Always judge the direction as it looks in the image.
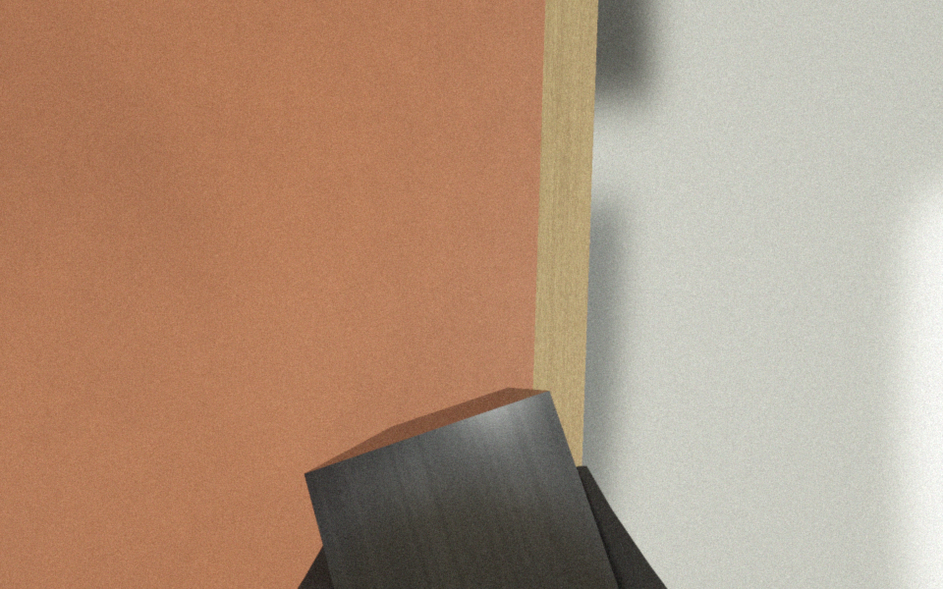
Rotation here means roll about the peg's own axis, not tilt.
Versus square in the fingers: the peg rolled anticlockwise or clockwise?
anticlockwise

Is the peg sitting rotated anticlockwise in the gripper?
yes
